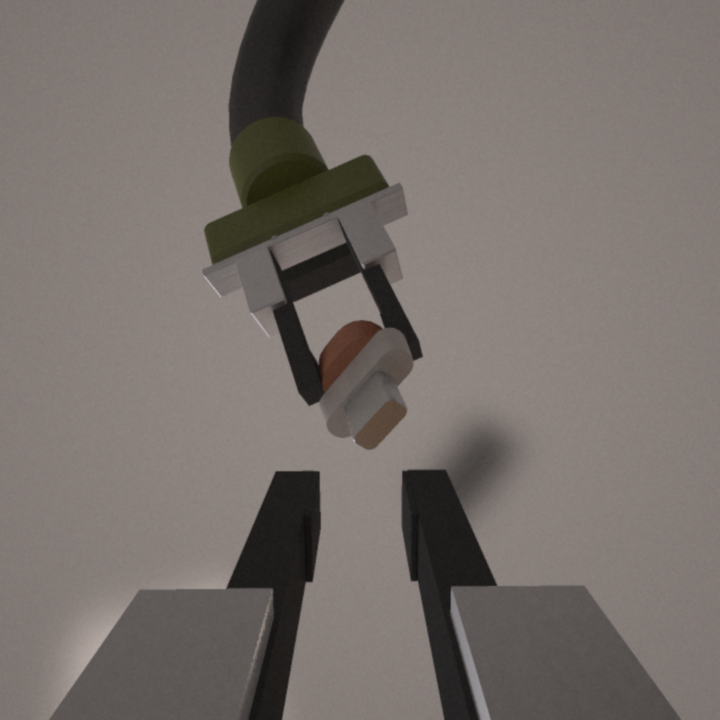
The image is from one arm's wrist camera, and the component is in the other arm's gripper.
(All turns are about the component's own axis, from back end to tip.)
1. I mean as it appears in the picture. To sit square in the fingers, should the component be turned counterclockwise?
no

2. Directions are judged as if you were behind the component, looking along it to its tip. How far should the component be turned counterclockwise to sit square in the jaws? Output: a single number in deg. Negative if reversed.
29.1

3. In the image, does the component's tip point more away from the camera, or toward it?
toward

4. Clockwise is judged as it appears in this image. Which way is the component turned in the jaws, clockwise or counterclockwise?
counterclockwise
